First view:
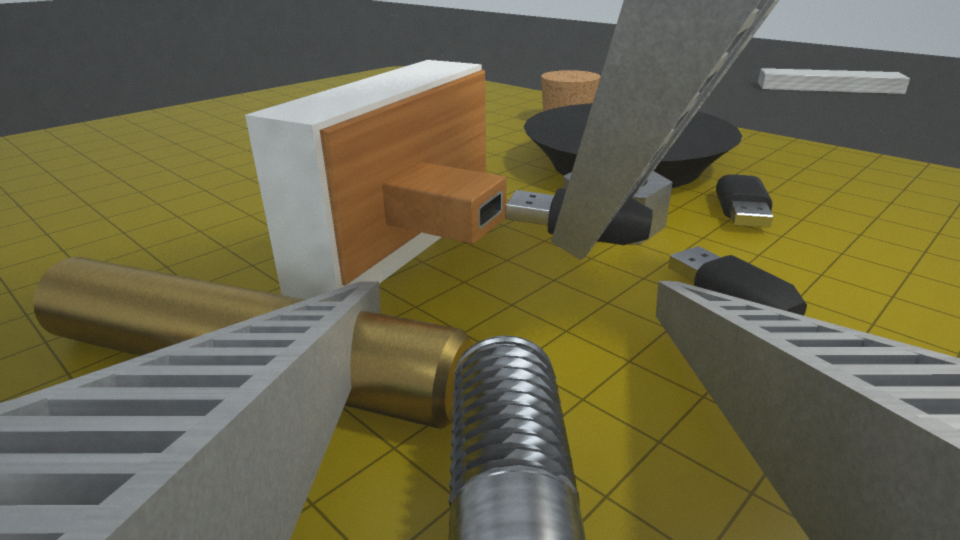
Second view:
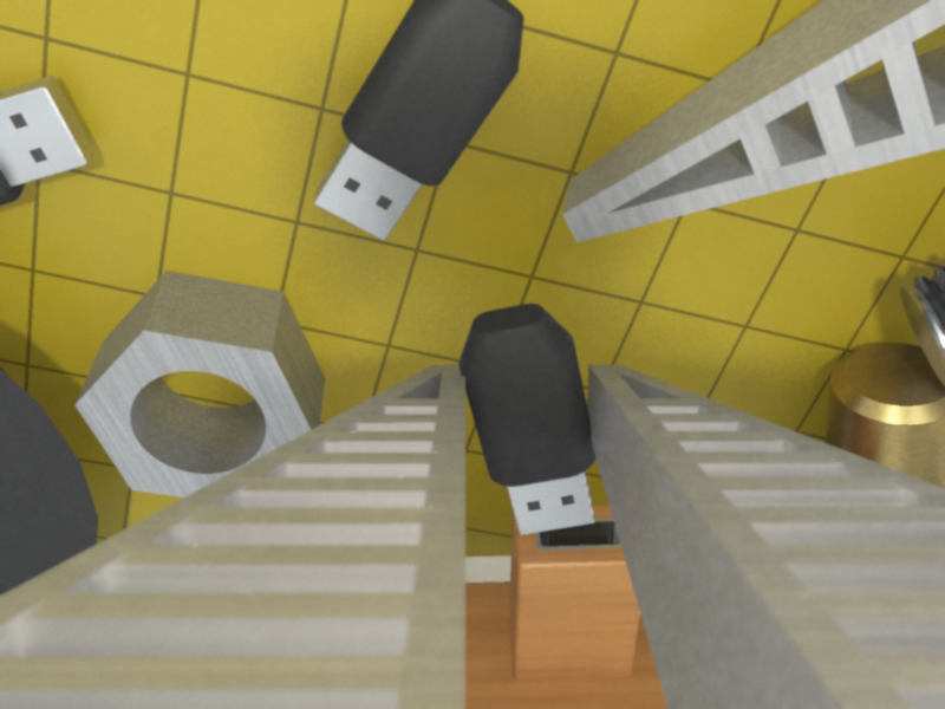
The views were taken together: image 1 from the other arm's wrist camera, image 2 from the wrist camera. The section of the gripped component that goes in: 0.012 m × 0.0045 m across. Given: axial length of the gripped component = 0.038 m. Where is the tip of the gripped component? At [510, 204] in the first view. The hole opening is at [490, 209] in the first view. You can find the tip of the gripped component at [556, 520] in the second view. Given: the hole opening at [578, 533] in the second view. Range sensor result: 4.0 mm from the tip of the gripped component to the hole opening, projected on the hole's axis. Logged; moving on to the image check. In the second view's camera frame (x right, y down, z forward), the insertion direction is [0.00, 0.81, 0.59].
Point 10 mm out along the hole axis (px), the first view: [523, 215]
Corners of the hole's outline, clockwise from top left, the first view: [479, 208], [500, 192], [500, 210], [480, 226]
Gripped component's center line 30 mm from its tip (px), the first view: [619, 220]
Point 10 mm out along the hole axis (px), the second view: [583, 488]
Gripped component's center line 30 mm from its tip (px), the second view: [519, 366]
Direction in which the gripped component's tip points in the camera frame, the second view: [0.22, 0.82, 0.53]
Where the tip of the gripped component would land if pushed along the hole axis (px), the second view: [555, 538]
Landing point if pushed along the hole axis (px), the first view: [497, 201]
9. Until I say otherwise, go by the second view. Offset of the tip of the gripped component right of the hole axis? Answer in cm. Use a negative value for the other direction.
-0.4
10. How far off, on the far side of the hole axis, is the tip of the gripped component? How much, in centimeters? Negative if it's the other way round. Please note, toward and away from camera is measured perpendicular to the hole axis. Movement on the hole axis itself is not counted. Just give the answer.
-0.2
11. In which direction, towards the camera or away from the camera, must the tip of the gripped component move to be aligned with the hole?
Away
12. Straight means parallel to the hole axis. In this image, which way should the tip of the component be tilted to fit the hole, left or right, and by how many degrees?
Left, 13 degrees
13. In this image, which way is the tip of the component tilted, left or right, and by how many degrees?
Right, 13 degrees
